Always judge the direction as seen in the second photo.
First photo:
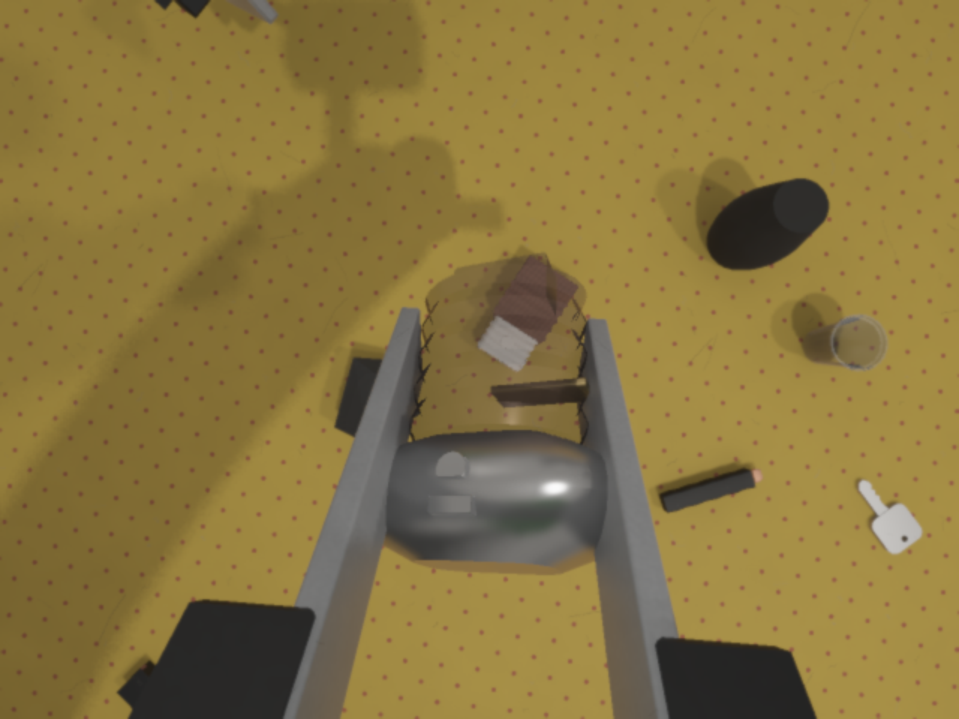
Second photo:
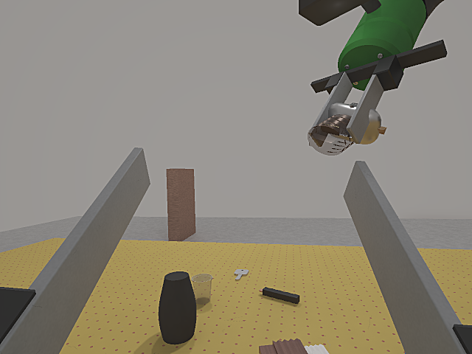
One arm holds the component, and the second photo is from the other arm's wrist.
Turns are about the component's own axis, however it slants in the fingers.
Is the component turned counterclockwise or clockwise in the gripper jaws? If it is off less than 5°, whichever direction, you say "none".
Clockwise
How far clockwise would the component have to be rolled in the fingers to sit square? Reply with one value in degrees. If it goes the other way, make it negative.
-20.6
